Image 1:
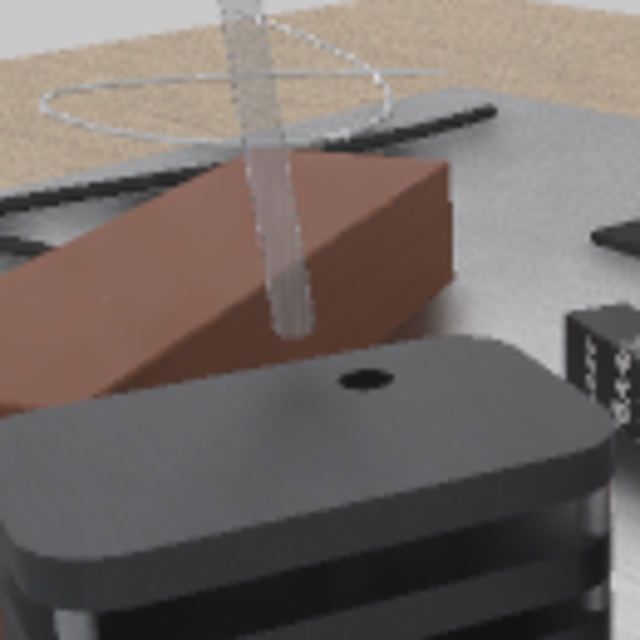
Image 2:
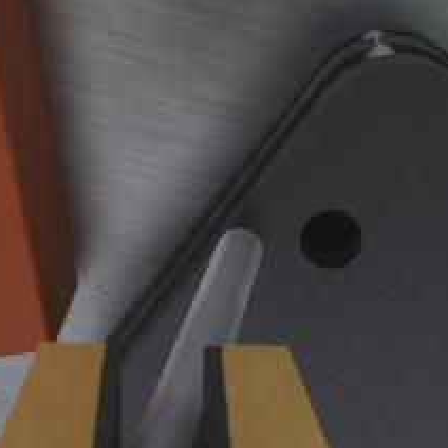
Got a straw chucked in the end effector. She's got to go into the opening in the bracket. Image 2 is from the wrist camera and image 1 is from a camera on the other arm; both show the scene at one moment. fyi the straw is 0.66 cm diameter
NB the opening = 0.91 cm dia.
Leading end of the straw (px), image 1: (295, 331)
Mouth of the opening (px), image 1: (366, 379)
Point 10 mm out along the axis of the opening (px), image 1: (362, 321)
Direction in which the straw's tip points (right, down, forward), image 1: [0.09, 0.90, 0.43]
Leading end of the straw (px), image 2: (239, 250)
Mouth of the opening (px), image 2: (331, 239)
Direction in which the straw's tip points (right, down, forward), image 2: [0.23, -0.41, 0.88]
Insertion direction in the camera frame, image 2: [0.14, -0.41, 0.90]
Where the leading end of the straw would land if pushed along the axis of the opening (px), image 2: (240, 237)
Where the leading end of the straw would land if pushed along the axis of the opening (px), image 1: (298, 366)

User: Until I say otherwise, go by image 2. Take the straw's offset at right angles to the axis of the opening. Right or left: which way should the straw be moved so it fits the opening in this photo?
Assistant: right

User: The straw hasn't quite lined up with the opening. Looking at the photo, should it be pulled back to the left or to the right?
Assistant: It should be pulled back to the right.

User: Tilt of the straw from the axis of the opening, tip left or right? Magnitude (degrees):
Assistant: 5° right
